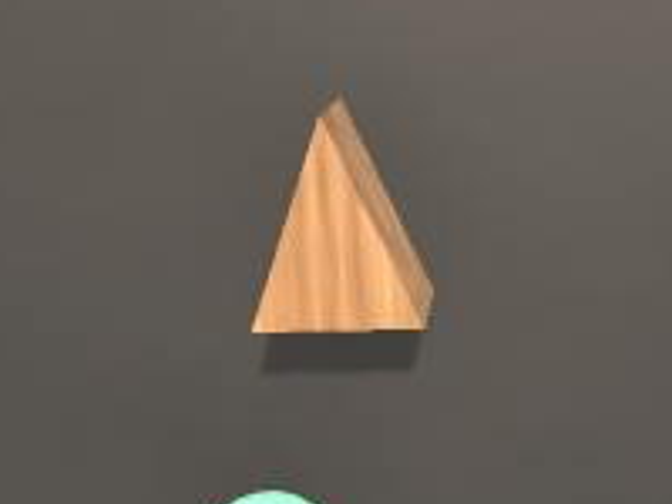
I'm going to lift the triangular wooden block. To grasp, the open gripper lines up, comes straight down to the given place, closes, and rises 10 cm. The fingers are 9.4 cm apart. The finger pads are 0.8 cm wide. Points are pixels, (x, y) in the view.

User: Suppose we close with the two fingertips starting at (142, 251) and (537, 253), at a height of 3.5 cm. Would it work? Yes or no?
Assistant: No
